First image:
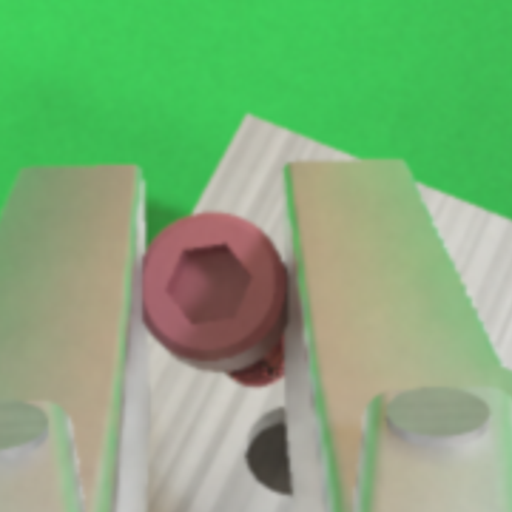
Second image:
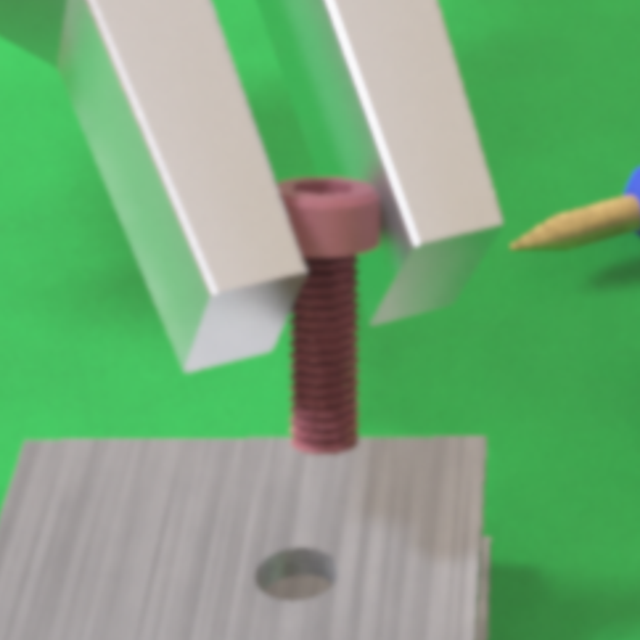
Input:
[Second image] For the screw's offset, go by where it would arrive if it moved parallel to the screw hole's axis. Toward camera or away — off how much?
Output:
1.0 mm toward the camera.

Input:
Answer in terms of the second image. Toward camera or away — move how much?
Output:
1.0 mm away from the camera.

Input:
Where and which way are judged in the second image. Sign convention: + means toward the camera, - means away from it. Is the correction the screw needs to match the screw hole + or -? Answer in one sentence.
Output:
The correction is -.

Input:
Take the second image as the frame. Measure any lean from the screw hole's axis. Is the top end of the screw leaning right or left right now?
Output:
Right

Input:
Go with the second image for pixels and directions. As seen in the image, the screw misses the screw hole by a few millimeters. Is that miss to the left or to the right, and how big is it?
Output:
To the right, 3.6 mm

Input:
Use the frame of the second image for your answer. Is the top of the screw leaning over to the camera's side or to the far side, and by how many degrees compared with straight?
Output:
To the far side, 17 degrees.

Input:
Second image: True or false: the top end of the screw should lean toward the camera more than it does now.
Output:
True

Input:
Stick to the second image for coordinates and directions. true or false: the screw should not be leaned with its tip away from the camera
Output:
false
